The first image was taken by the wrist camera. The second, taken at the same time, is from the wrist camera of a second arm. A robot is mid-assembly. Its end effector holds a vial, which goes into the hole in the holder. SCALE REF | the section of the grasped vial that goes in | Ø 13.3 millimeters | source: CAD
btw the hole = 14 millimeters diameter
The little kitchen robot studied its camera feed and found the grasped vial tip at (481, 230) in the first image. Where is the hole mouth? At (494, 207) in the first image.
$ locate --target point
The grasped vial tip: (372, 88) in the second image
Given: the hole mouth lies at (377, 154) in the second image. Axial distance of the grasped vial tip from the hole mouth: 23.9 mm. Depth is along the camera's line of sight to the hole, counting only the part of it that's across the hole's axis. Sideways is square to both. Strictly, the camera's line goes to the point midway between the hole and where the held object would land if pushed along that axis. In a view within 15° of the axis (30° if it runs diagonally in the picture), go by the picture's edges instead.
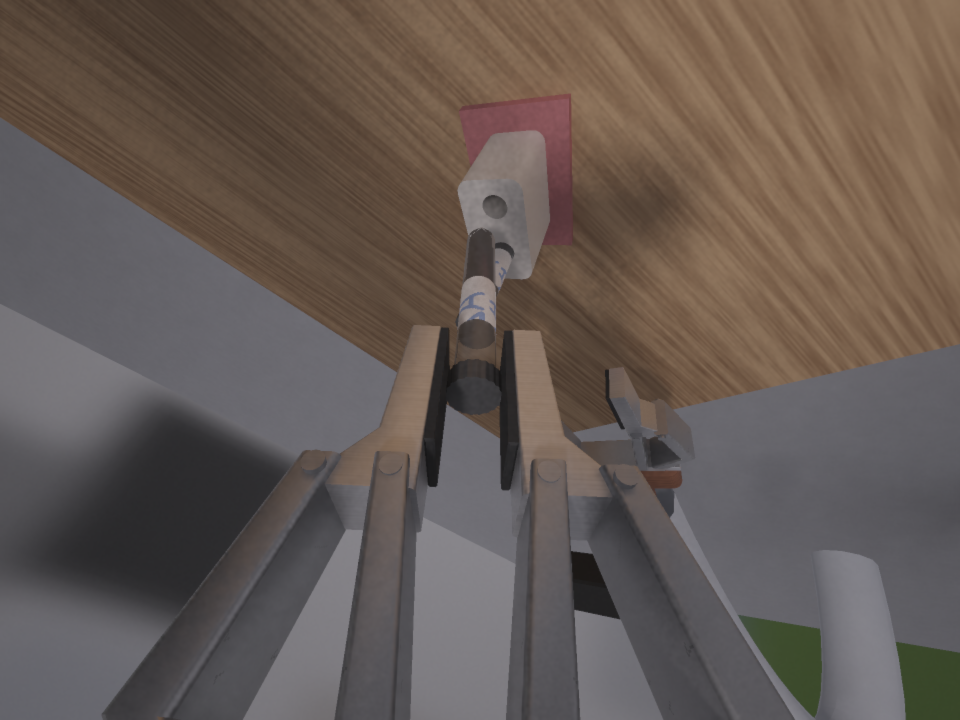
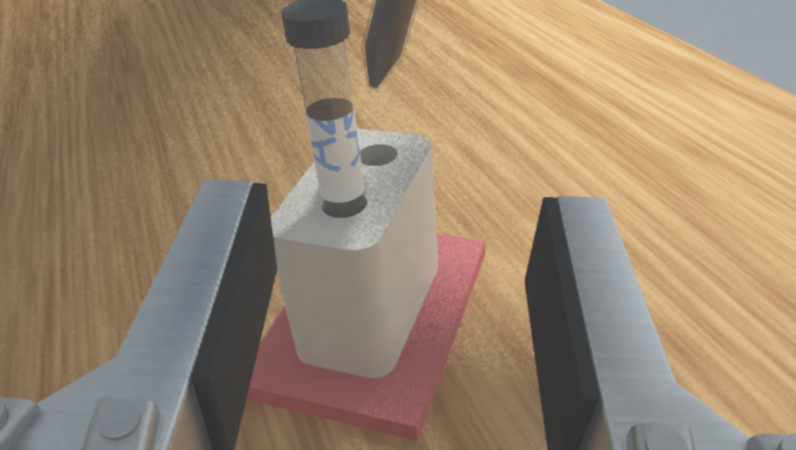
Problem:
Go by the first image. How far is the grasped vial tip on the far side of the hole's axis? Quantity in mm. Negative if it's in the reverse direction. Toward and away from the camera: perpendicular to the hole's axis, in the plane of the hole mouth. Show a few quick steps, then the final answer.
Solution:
The first image: tip at (481, 230), hole at (494, 207)
The second image: tip at (372, 88), hole at (377, 154)
Let g be the gap along the axis, d the offset away from the first image's camera, and s the offset to the right in the first image
s ≈ -0.6 mm
In the first image it looks 12.7 mm out along the axis: 0.58 g + 0.81 d = 12.7
In the second image it looks 21.2 mm out along the axis: 0.85 g - 0.28 d - 0.44 s = 21.2
Solving: g = 24.1 mm, d = -1.6 mm
So: -1.6
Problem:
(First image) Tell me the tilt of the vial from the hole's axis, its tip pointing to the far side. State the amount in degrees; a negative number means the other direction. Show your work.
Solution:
Tip at (481, 230)
50 mm back along its center line: (478, 284)
If it were straight, that would be at (446, 299)
The difference has a component of 22.8 px to the near side
At about 1.62 px/mm, that's 22.8 / 1.62 = 14.1 mm
Its tail end leans asin(14.1 / 50) = 16° that way, so its tip points to the far side
So: 16
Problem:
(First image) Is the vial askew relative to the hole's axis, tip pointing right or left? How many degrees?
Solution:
10° left
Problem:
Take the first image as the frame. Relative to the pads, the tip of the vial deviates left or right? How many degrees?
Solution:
0°
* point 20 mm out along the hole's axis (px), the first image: (483, 228)
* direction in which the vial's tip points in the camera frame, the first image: [0.03, -0.67, 0.74]
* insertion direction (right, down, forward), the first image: [0.31, -0.77, 0.56]
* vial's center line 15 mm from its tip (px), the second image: (384, 43)
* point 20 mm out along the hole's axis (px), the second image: (371, 101)
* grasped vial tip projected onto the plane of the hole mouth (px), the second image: (379, 152)
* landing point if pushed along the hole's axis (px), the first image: (494, 204)
